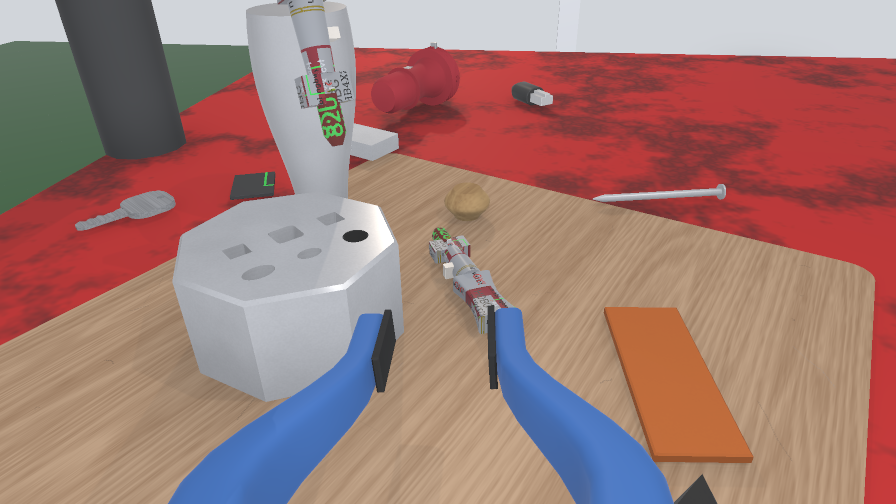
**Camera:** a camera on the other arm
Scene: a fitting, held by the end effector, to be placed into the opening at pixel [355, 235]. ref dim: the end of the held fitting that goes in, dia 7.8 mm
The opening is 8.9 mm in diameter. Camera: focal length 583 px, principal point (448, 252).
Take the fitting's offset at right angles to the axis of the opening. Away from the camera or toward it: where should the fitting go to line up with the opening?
Toward it
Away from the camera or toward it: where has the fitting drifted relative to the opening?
Away from it
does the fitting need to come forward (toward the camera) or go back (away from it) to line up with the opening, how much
forward, 5.8 mm
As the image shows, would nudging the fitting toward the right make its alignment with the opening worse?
No
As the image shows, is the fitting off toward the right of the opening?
No
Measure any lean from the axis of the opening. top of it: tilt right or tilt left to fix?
right
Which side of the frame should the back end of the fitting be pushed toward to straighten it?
Right
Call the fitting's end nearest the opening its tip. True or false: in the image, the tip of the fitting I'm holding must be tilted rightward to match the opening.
False
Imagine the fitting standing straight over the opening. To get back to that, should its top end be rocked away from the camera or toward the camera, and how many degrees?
Toward the camera, 20 degrees.
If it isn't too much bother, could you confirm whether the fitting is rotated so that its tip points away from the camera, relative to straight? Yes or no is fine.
No
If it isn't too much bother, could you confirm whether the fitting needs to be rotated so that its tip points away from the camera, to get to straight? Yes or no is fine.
Yes
